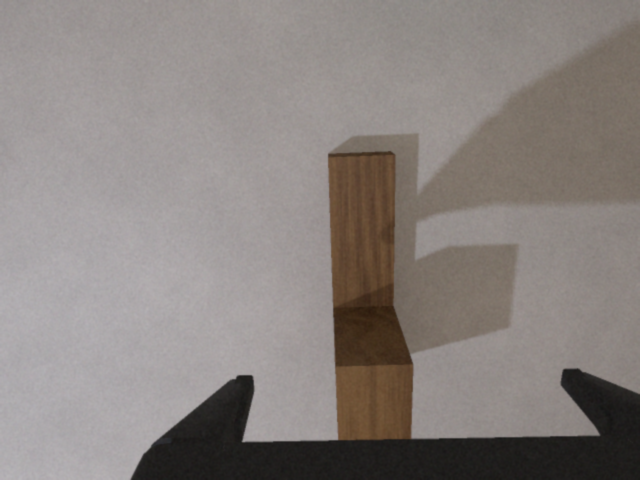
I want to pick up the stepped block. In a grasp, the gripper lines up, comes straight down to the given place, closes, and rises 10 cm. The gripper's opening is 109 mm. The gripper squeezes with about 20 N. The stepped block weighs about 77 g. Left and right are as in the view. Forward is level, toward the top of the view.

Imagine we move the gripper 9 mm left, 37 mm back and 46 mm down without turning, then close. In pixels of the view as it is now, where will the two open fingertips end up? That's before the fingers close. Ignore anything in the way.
[254, 389] and [479, 384]

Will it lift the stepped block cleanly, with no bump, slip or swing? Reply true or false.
true

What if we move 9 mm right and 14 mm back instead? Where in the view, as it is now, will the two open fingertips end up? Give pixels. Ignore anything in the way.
[281, 414] and [580, 408]

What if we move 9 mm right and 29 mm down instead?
[285, 339] and [545, 334]
